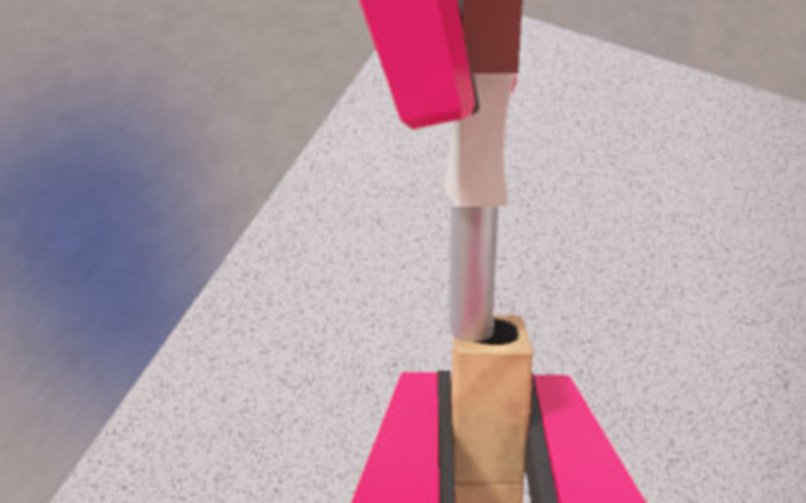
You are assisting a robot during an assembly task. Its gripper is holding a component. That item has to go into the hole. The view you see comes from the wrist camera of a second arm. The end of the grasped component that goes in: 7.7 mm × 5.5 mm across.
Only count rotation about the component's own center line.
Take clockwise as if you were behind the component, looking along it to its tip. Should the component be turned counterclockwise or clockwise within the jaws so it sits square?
Clockwise
